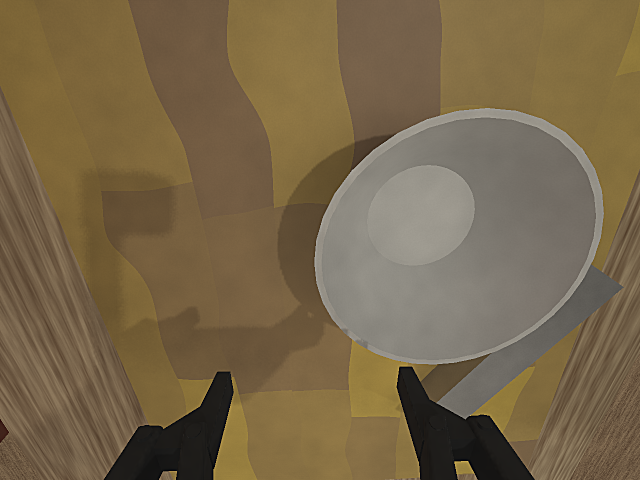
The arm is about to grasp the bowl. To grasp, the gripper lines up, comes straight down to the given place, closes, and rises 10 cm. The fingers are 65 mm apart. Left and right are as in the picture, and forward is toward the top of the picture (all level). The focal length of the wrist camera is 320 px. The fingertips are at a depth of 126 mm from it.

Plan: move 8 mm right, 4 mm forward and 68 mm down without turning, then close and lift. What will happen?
It swings in the fingers, since they grip too far from its center of mass.

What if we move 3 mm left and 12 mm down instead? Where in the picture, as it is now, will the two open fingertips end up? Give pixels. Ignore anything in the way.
(232, 358) and (384, 354)

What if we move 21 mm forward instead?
(225, 341) and (403, 336)

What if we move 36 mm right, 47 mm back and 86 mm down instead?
(319, 326) and (411, 324)
